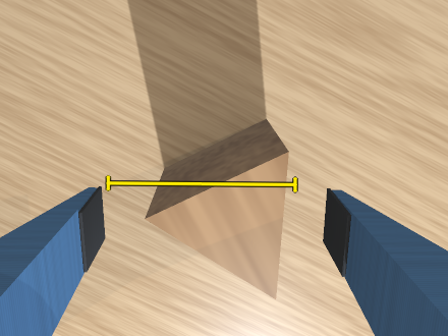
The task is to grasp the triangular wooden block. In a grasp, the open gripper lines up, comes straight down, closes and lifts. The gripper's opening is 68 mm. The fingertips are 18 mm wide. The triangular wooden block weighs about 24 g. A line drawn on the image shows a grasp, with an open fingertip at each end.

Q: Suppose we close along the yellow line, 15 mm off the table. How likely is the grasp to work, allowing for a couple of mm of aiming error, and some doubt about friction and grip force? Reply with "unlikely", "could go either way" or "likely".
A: likely
